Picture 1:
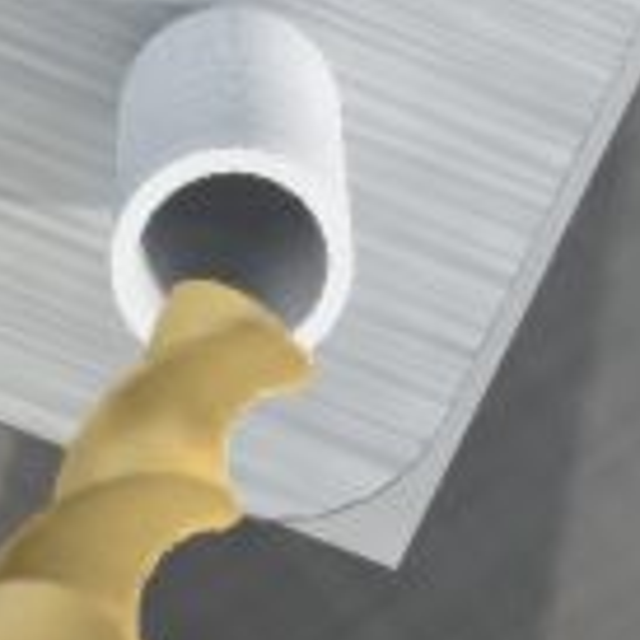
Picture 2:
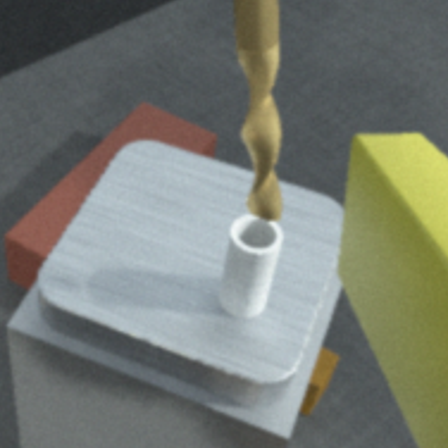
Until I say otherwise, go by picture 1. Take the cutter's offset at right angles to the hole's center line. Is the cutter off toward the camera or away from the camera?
away from the camera

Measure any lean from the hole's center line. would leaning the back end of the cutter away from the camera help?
yes

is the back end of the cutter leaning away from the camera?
no

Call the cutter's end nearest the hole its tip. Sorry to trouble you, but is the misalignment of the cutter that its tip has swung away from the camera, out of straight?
Yes

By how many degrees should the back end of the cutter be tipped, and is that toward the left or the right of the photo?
10°, toward the right.
